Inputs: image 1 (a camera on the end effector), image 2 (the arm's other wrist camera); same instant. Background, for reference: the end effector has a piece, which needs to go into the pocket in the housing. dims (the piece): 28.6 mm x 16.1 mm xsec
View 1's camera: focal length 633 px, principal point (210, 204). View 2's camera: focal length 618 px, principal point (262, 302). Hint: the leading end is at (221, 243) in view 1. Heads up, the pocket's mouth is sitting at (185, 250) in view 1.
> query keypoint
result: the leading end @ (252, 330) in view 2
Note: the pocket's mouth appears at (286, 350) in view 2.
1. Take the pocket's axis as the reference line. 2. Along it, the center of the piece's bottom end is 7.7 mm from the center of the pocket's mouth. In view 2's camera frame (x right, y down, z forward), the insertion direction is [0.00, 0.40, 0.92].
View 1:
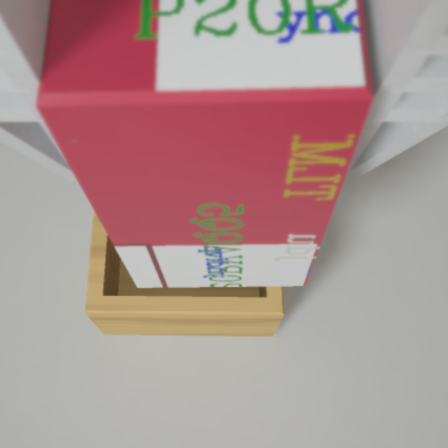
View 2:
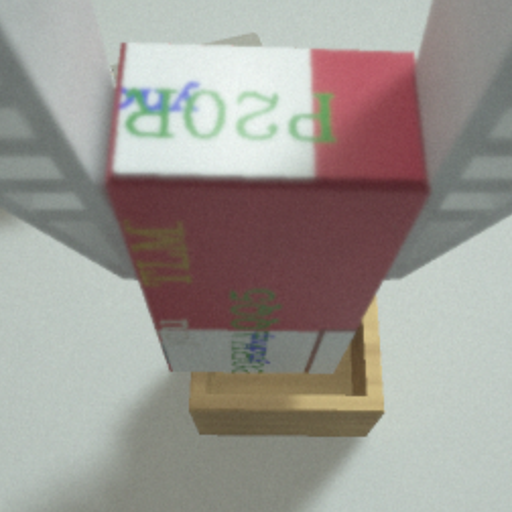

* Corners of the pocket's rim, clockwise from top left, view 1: (109, 206), (265, 207), (266, 297), (102, 295)
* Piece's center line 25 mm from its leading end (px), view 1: (216, 184)
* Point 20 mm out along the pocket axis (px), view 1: (181, 212)
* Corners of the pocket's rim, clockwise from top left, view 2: (210, 307), (362, 308), (367, 395), (206, 394)
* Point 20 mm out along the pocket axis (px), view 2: (290, 310)
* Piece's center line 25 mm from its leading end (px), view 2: (256, 272)
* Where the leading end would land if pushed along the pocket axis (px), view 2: (252, 344)
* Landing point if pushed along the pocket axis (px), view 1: (220, 256)

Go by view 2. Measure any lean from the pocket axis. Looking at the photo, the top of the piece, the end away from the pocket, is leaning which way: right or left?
right

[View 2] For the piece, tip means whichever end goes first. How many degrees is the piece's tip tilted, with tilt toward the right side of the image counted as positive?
-2.4°

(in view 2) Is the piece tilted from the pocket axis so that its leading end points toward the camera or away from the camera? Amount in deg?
0.9° away

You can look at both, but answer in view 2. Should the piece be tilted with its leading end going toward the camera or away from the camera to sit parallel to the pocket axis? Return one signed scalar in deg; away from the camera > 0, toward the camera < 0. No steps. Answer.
-0.9

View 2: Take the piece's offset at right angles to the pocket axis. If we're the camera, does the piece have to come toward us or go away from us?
toward us
